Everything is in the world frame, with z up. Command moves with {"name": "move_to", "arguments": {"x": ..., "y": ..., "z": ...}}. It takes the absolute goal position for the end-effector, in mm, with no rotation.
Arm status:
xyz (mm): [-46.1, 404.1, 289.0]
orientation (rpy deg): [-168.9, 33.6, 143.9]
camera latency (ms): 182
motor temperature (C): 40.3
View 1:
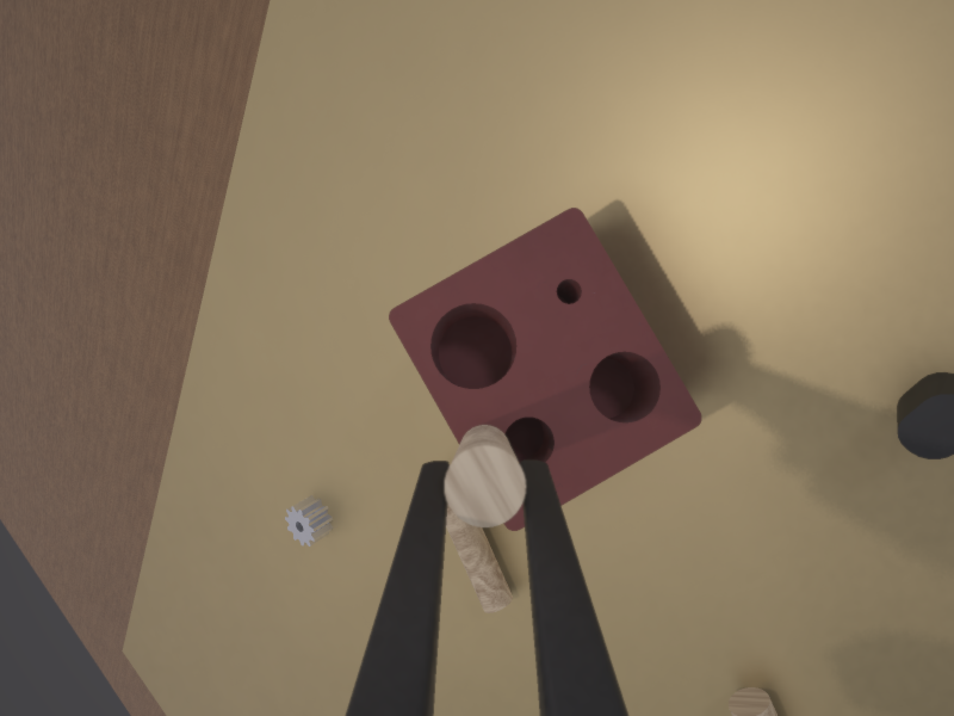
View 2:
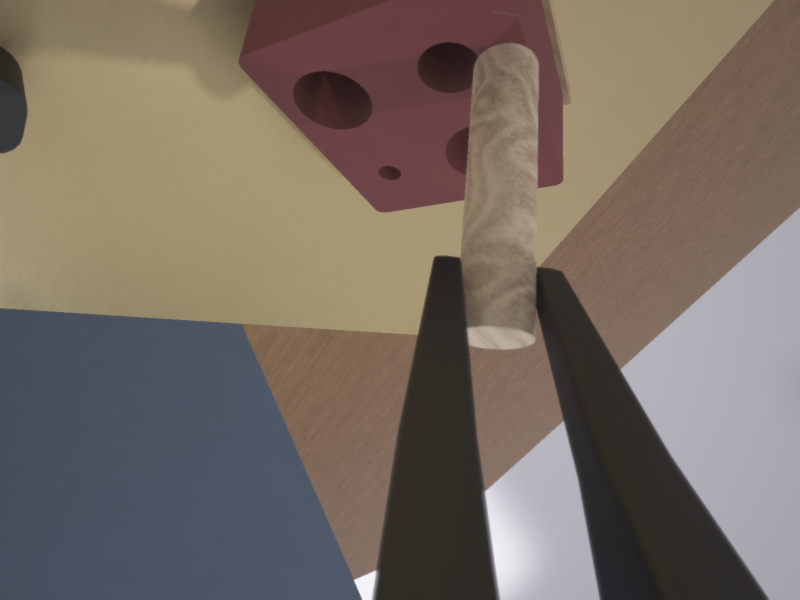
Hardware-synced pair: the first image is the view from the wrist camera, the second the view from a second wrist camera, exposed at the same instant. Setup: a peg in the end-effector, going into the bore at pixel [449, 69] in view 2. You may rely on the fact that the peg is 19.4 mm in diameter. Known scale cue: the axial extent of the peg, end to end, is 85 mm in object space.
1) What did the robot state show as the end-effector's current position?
[-46.1, 404.1, 289.0]
